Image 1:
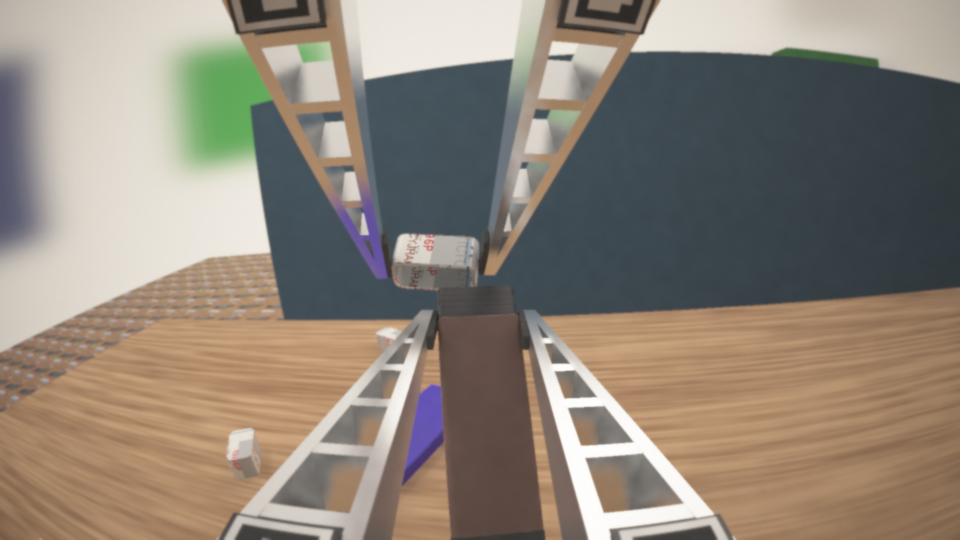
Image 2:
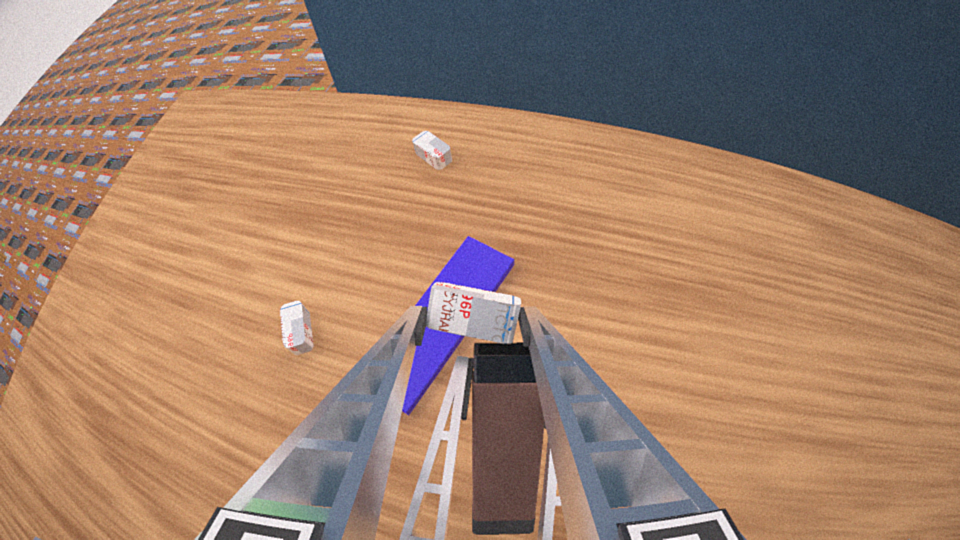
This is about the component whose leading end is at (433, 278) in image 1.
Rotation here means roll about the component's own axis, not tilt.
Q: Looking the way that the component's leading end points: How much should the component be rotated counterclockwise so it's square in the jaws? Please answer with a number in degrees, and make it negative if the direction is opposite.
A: 4.9
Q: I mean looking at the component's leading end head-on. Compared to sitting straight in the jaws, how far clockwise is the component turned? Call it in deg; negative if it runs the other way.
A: -4.9
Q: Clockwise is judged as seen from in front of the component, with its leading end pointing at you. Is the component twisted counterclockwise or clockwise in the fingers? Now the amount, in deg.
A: Counterclockwise, 4.9 degrees
